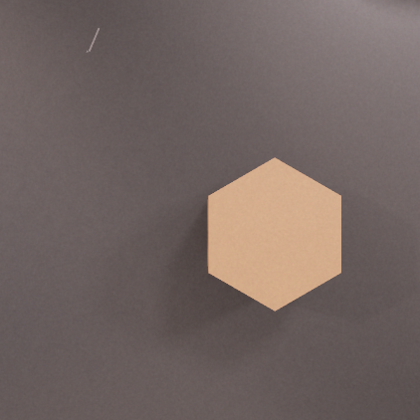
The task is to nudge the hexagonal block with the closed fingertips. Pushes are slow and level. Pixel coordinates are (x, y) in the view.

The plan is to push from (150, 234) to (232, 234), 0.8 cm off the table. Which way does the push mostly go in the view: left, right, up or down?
right

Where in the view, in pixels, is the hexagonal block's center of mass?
(268, 233)

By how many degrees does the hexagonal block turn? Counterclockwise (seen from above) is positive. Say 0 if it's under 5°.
0
